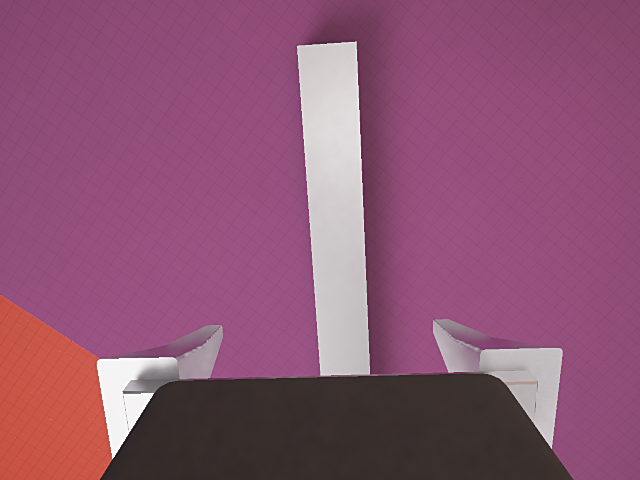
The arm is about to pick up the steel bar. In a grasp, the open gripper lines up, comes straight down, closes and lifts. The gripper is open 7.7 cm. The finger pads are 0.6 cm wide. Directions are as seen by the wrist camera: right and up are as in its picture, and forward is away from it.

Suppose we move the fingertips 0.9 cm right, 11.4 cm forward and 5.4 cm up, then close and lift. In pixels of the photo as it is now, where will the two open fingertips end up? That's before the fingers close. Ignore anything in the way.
(276, 207) and (400, 203)

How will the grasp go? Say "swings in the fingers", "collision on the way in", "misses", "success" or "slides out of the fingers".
swings in the fingers

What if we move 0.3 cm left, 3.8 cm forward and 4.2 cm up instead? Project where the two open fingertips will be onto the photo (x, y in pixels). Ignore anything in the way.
(233, 220) and (404, 215)

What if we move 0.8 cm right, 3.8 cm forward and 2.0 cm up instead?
(258, 270) and (429, 266)
